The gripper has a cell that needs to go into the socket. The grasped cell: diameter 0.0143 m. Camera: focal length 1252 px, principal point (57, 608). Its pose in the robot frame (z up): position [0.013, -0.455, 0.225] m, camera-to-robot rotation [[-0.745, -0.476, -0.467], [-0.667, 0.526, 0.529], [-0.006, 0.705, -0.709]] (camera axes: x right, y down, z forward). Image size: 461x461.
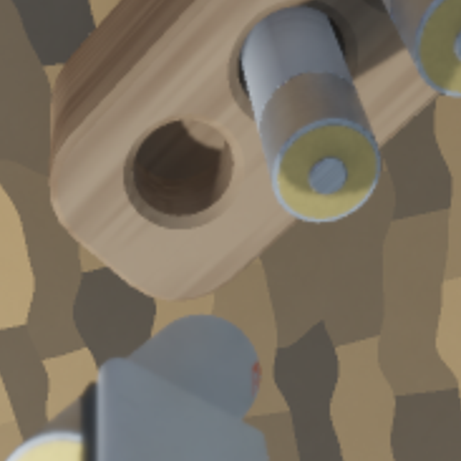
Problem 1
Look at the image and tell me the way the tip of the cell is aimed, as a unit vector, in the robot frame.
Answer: [-0.45, 0.02, -0.89]

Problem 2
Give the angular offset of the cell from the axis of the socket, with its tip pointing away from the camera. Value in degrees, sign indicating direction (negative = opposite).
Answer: 23

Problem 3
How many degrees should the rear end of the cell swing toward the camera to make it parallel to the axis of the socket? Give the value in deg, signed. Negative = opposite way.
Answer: -23

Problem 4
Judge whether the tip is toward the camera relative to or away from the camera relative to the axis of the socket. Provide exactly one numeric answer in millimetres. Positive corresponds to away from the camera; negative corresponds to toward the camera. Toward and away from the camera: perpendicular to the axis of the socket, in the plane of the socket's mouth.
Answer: -7

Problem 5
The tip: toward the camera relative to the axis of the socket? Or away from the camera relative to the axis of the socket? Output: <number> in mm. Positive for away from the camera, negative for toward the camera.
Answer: -7

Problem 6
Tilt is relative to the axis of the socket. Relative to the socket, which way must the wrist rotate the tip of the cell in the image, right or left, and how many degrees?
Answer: Left, 15 degrees

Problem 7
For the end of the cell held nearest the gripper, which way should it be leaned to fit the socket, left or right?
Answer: right

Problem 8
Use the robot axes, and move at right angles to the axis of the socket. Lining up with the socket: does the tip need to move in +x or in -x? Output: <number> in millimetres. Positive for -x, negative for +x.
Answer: 6

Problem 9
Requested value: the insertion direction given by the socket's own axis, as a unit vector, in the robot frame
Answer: [0.00, 0.00, -1.00]
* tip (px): (202, 373)
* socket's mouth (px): (183, 173)
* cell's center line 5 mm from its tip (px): (192, 383)
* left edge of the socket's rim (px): (133, 183)
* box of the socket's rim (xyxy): [133, 124, 234, 220]
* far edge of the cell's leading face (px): (204, 430)
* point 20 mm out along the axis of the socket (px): (192, 235)
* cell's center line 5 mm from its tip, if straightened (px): (205, 397)
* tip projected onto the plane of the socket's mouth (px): (170, 136)
